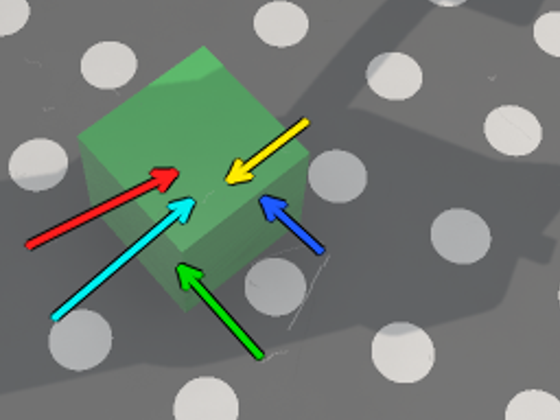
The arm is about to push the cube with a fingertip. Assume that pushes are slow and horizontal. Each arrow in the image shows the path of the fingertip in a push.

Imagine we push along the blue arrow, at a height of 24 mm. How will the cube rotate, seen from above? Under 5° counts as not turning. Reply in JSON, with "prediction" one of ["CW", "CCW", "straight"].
{"prediction": "CCW"}
